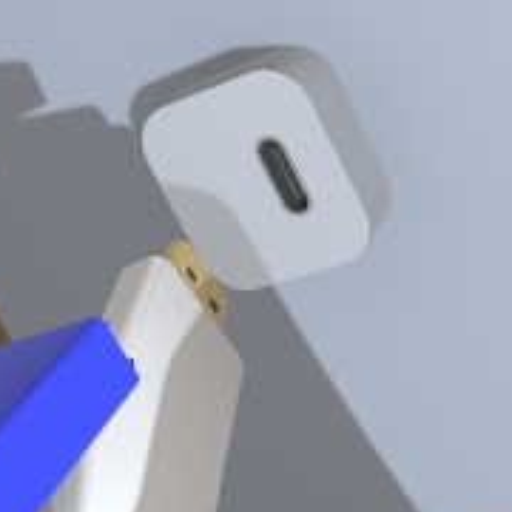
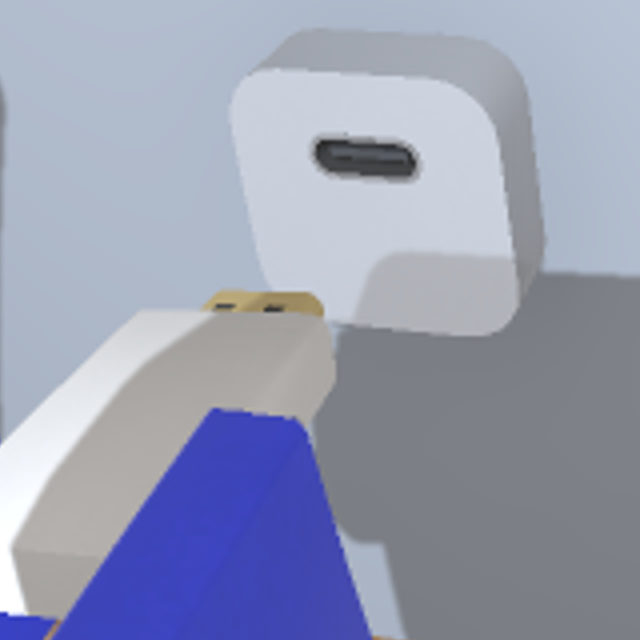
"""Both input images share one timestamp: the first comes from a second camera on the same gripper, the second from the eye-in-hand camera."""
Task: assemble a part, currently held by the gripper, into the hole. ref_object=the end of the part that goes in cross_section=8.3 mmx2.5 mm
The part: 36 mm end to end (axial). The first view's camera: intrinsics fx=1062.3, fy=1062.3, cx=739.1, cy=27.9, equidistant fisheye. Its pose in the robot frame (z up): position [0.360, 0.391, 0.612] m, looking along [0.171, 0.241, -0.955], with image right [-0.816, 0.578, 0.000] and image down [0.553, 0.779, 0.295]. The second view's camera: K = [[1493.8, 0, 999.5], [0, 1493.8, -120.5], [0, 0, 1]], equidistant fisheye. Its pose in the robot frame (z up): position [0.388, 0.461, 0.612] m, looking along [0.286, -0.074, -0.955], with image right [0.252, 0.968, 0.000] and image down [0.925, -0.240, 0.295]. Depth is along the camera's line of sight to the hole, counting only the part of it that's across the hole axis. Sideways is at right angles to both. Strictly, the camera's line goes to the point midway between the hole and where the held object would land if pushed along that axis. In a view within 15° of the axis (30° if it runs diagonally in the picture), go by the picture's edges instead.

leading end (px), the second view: x=267, y=307
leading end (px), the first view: x=198, y=274
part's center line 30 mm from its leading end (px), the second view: x=93, y=519
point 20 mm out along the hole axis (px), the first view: x=203, y=268
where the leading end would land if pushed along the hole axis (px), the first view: x=278, y=183
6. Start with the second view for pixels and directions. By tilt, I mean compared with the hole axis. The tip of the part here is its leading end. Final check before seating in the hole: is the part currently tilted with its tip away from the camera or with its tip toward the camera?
It is tilted with its tip 15° away from the camera.
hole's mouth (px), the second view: x=364, y=158
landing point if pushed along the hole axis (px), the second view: x=372, y=170
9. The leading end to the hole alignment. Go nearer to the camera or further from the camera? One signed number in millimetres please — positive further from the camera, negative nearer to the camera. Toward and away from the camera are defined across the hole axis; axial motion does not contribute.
-0.4
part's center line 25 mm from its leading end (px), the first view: x=141, y=462
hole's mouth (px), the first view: x=283, y=176
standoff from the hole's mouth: 19.9 mm
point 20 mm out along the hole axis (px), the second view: x=257, y=295
